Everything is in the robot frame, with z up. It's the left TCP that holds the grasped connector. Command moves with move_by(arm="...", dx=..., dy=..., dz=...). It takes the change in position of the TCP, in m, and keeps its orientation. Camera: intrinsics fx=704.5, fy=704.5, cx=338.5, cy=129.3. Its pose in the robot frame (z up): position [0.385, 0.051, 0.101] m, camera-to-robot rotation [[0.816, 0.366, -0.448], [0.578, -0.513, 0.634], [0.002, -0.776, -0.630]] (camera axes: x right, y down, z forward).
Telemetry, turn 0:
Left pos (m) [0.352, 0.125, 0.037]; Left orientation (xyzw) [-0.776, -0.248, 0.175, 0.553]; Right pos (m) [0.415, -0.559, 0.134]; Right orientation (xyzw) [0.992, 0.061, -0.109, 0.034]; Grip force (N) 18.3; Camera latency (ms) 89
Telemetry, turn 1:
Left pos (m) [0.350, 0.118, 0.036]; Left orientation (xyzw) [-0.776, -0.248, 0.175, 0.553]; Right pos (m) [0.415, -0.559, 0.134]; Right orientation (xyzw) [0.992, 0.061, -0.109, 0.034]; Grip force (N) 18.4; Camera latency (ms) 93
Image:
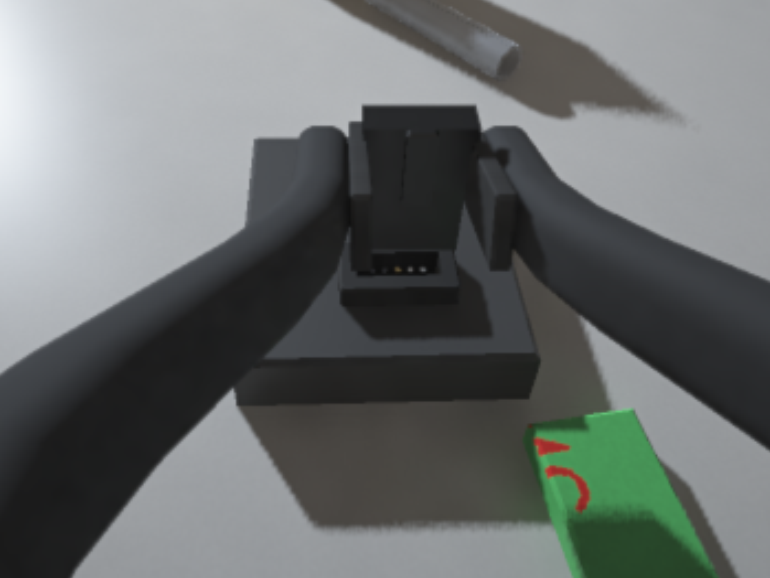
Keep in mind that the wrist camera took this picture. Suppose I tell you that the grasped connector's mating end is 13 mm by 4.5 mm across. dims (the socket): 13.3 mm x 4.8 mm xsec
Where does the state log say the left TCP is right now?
[0.350, 0.118, 0.036]
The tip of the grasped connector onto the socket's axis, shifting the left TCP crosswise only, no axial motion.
move_by(arm="left", dx=-0.003, dy=0.002, dz=0.000)
